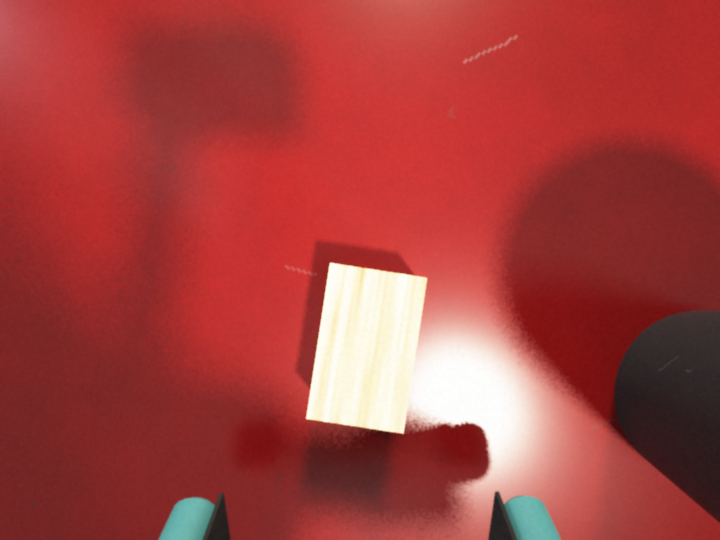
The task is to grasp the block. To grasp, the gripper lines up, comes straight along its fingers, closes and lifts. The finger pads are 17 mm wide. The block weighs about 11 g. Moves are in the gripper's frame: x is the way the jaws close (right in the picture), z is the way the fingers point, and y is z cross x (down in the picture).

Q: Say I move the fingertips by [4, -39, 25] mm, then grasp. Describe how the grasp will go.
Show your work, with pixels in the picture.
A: Open fingertips: [256, 320] and [493, 319]
Their height above the table: 11 mm
Way in: clear.
The fingers overlap it by 12 mm from their tips.
Width at the pads: 23 mm
Once gripped, the pads press on it head-on.
Weight: about 11 g
Center of mass: [366, 341]
The pads can hold that.
Answer: It's held firmly, and lifts cleanly.

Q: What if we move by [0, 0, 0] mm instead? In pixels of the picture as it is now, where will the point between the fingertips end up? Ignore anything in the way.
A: [359, 519]
